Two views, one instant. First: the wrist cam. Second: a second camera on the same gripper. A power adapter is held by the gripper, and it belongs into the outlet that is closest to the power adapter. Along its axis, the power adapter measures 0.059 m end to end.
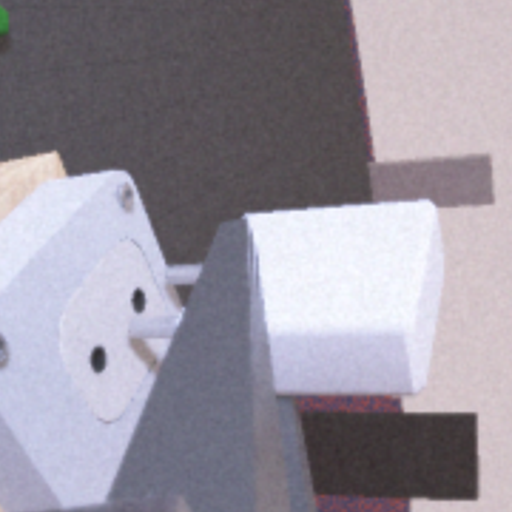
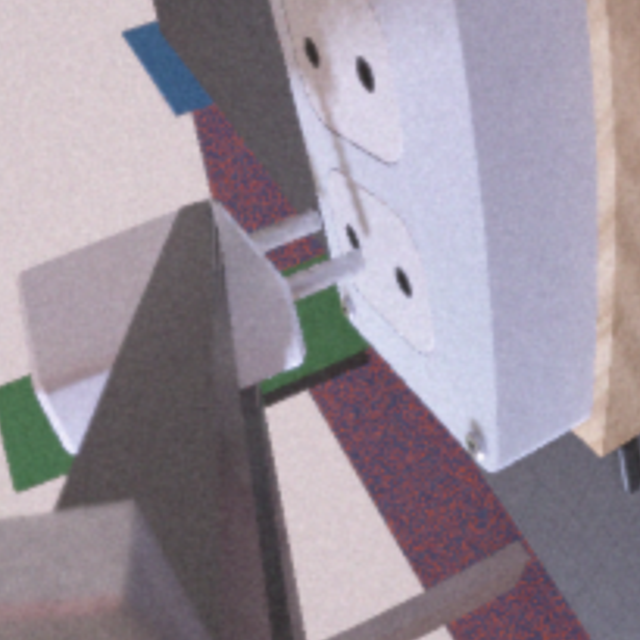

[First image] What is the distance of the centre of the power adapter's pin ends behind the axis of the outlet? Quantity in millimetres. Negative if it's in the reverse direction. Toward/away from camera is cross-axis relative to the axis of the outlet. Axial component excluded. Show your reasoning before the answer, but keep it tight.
The first image: tip at (151, 300), outlet at (119, 329)
The second image: tip at (338, 237), outlet at (376, 258)
Let g be the gap along the axis, d the offset away from the first image's camera, and s the offset downward in the first image
s ≈ -5.9 mm
In the first image it looks 6.9 mm out along the axis: 0.82 g + 0.57 d + 0.01 s = 6.9
In the second image it looks -6.5 mm across the axis (down is positive): -0.95 d - 0.32 s = -6.5
Solving: g = 2.3 mm, d = 8.8 mm
Answer: 8.8
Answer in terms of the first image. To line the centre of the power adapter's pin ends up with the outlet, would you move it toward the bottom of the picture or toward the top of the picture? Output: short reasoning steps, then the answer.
Tip at (151, 300), outlet at (119, 329)
Gap along the axis ≈ 2.4 mm
Pushed straight in, it lands at (141, 300)
Its miss has a component of 27.9 px toward the top of the picture
Scale that way ≈ 4.75 px/mm
Offset = 27.9 / 4.75 = 5.9 mm
Answer: Down
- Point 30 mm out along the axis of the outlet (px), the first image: (253, 327)
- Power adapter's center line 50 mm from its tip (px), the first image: (382, 291)
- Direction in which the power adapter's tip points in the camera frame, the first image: [-0.92, 0.04, 0.39]
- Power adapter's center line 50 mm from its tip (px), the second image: (87, 339)
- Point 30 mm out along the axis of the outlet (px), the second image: (221, 324)
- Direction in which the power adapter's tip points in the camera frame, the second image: [0.92, -0.37, 0.13]
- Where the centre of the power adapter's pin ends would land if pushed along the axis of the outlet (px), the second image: (349, 233)
